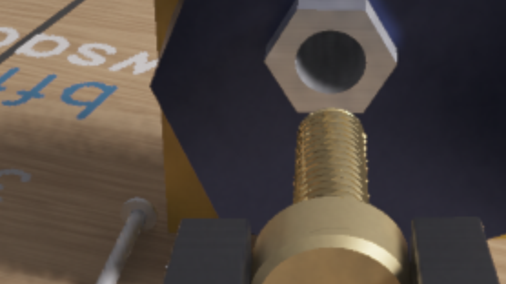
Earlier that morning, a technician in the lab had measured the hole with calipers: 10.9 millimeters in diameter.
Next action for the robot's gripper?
Move the gripped part 4.5 mm toward the viewer. Then slide it straight in.
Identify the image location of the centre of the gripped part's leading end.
[330, 136]
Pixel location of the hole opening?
[330, 62]
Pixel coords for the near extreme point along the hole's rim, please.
[331, 30]
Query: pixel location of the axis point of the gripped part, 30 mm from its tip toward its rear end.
[331, 258]
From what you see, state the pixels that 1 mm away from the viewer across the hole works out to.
5.8
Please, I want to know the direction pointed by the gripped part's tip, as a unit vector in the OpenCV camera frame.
[-0.02, -0.46, 0.89]
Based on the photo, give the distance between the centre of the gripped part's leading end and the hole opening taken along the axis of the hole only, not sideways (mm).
14.5 mm
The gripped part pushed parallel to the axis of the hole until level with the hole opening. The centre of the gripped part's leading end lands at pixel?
[332, 88]
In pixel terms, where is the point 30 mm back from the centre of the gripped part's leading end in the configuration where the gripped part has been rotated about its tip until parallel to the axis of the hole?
[327, 261]
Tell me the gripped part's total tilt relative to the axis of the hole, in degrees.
1 degree
